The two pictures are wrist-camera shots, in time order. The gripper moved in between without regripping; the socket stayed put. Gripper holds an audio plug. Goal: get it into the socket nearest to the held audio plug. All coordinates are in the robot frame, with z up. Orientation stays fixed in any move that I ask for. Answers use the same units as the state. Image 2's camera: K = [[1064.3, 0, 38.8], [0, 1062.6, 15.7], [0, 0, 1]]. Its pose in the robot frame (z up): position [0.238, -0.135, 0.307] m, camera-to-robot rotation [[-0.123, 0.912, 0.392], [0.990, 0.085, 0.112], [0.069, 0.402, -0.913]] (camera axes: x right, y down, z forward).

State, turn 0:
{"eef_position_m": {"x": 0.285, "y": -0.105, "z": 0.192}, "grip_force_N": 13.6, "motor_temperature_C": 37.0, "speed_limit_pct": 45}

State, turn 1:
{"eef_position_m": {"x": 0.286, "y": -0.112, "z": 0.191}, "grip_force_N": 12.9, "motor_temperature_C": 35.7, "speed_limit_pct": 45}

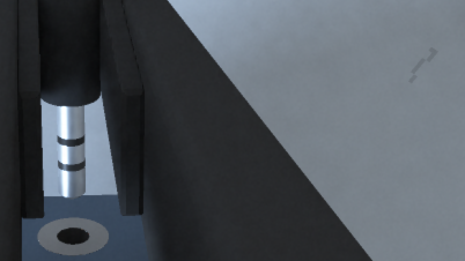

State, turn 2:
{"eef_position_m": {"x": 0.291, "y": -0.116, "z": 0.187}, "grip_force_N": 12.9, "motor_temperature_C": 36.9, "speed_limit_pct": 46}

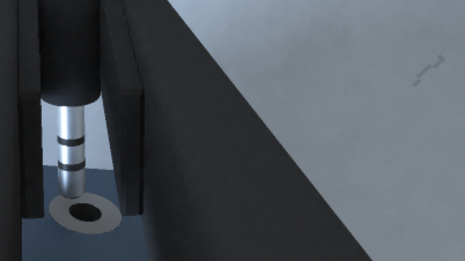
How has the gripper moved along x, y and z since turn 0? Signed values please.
{"x": 0.006, "y": -0.011, "z": -0.005}

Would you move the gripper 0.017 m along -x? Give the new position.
{"x": 0.274, "y": -0.116, "z": 0.187}

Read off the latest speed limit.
46%
